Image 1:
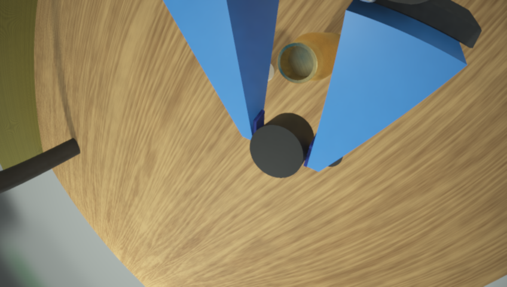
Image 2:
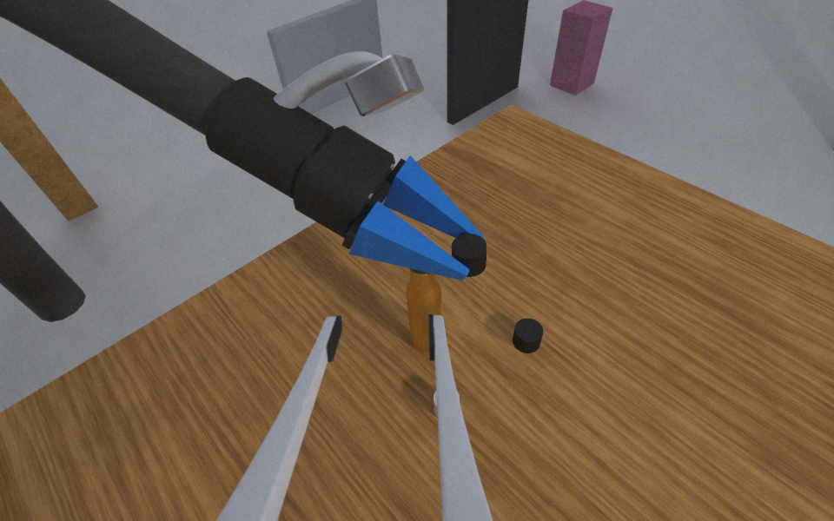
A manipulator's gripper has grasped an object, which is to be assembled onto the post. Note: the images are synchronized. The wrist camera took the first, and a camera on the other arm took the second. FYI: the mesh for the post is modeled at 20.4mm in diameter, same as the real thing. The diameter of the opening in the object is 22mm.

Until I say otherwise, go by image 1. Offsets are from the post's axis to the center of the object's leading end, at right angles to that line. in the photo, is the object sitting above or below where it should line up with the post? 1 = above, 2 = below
2
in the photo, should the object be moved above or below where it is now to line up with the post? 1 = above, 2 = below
1
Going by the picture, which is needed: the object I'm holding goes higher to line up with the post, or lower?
higher
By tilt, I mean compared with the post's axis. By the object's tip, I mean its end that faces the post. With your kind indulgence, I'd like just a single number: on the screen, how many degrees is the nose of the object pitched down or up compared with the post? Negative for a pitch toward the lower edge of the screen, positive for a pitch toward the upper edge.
-3°
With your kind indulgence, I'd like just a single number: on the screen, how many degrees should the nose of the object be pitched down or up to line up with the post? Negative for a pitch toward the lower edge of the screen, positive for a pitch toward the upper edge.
+3°
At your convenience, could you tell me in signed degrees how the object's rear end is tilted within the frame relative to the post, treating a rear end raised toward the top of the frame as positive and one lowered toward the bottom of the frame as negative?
+3°
